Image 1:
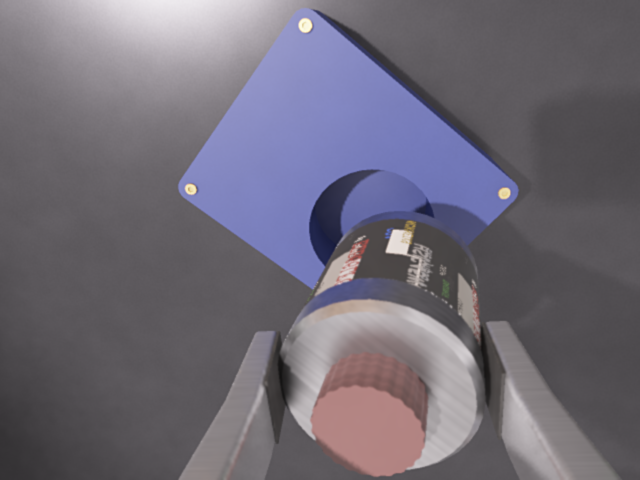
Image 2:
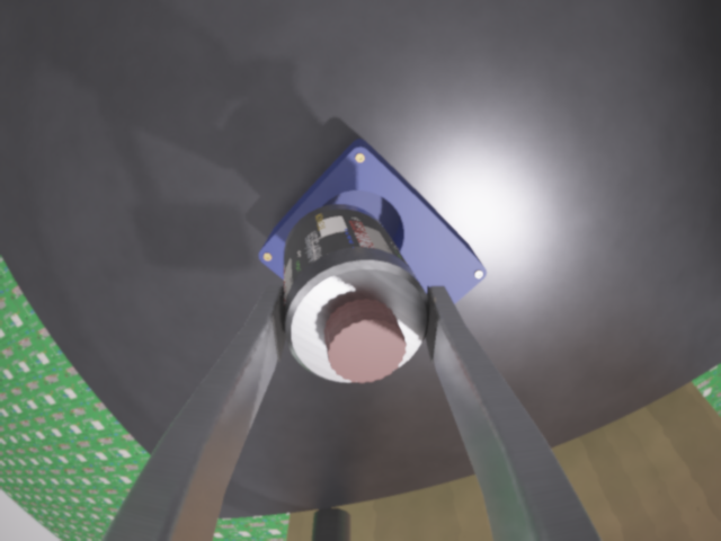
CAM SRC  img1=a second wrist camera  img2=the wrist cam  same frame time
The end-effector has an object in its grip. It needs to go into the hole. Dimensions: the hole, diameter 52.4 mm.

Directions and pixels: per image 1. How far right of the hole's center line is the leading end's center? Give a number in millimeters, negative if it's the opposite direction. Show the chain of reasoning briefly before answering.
Leading end at (402, 276), hole at (371, 230)
Gap along the axis ≈ 34.7 mm
Pushed straight in, it lands at (395, 237)
Its miss has a component of 23.5 px right
Scale that way ≈ 2.42 px/mm
Offset = 23.5 / 2.42 = 9.7 mm
So: +9.7

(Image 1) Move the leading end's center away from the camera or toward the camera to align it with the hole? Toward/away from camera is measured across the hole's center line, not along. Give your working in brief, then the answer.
Image 1: leading end at (402, 276), hole at (371, 230)
Image 2: leading end at (336, 253), hole at (358, 235)
Let g be the gap along the axis, d the offset away from image 1's camera, and s the offset to the right in image 1
s ≈ 9.7 mm
In image 1 it looks 17.1 mm out along the axis: 0.39 g + 0.92 d - 0.06 s = 17.1
In image 2 it looks 8.8 mm out along the axis: 0.36 g - 0.93 d + 0.07 s = 8.8
Solving: g = 34.5 mm, d = 4.6 mm
So: toward

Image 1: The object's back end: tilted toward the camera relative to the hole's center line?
yes

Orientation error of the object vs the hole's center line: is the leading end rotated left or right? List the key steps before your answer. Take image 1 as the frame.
Leading end at (402, 276)
50 mm back along its center line: (382, 363)
If it were straight, that would be at (417, 367)
The difference has a component of 34.6 px left
At about 3.84 px/mm, that's 34.6 / 3.84 = 9.0 mm
Its back end leans asin(9.0 / 50) = 10° that way, so its leading end points right
So: right

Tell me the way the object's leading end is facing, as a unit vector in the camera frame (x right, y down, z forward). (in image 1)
[0.25, -0.39, 0.88]

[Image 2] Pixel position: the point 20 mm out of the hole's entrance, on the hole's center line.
(357, 249)

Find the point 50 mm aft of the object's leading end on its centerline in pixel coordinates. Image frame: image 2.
(354, 310)

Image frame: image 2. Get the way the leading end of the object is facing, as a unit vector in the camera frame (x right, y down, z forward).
[-0.18, -0.45, 0.87]

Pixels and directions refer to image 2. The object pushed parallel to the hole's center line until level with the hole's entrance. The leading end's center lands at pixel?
(340, 229)

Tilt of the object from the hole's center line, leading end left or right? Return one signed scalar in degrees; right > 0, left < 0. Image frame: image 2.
-11
